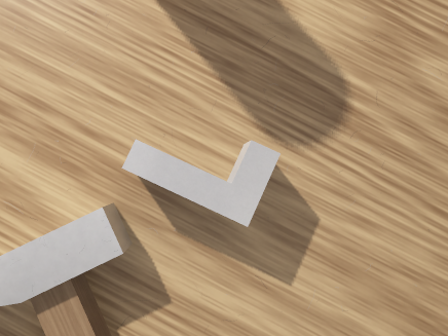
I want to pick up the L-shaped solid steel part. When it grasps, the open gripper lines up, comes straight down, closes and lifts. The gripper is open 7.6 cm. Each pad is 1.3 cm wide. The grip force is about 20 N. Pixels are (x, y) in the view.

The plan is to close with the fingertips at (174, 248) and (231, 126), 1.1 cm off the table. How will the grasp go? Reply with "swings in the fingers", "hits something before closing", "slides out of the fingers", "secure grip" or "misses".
secure grip
